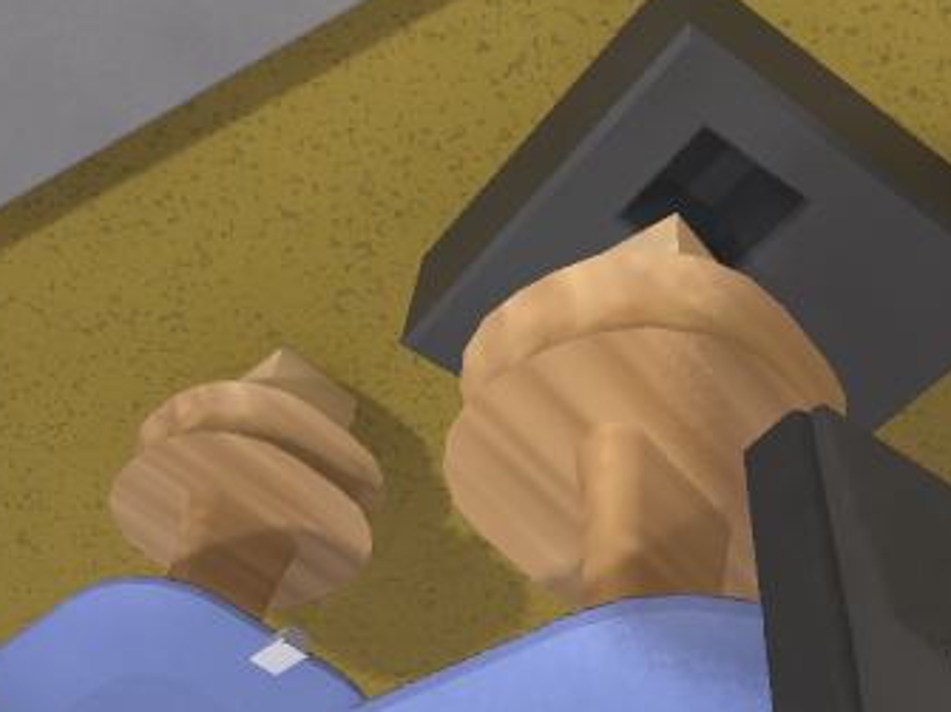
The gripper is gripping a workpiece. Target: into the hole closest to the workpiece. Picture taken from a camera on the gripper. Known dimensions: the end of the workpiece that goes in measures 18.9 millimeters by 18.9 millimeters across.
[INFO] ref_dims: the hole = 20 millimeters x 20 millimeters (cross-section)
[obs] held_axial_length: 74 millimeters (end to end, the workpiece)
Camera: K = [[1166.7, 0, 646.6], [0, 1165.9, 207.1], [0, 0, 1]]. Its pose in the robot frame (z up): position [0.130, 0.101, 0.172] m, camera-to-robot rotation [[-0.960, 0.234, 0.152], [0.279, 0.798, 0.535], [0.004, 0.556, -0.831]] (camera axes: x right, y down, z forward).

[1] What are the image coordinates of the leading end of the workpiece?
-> (657, 288)
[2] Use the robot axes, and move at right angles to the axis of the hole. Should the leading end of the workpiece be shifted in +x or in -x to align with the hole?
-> -x
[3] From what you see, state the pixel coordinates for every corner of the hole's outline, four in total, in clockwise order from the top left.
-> (705, 129), (806, 201), (719, 284), (619, 218)
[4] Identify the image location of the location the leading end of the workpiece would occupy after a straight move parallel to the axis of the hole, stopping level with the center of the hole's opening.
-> (654, 172)
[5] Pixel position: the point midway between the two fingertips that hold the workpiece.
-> (641, 669)
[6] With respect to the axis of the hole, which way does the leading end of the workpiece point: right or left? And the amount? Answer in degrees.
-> 1° right
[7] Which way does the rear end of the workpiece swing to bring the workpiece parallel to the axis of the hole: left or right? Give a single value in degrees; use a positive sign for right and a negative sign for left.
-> +1
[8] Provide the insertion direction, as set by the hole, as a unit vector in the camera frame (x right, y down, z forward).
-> [0.00, -0.56, 0.83]
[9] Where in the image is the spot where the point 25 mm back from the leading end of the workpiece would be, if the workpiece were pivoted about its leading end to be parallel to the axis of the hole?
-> (659, 427)
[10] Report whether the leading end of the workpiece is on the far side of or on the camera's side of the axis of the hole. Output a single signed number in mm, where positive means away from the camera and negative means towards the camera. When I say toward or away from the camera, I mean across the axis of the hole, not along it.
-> -7.2
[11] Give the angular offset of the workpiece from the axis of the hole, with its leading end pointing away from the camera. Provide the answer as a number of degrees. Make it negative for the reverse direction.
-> -1
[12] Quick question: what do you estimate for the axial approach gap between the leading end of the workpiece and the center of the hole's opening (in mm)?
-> 27.8
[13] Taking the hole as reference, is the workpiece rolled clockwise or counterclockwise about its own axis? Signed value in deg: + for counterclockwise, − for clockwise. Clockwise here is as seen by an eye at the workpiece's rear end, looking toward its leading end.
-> -16
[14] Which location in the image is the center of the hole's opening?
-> (712, 210)
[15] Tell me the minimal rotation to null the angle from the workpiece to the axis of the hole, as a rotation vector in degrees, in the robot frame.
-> [1, -1, 0]
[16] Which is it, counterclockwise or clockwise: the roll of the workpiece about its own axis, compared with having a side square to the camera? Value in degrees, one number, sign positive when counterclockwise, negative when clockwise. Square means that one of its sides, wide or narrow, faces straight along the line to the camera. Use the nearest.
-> +35
